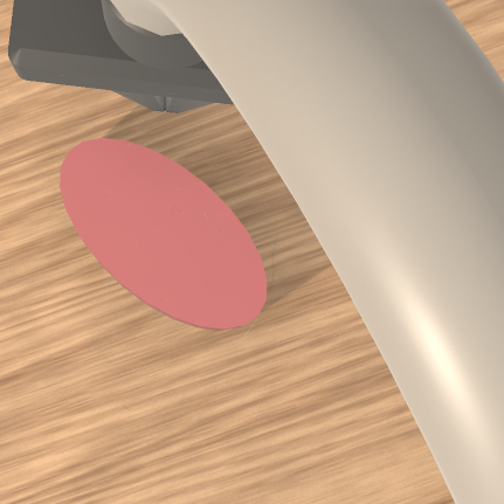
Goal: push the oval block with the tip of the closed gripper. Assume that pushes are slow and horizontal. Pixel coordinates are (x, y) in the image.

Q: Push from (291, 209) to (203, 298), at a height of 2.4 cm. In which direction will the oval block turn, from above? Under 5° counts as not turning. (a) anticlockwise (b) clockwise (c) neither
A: b
